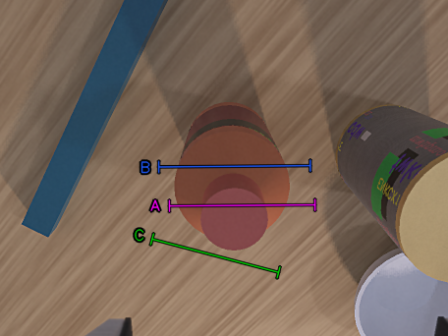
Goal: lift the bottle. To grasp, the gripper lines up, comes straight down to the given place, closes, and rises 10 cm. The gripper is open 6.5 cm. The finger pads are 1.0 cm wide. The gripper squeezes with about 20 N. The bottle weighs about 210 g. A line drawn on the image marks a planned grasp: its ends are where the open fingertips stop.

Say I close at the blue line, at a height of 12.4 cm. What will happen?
A finger catches its edge, and pushes it aside.
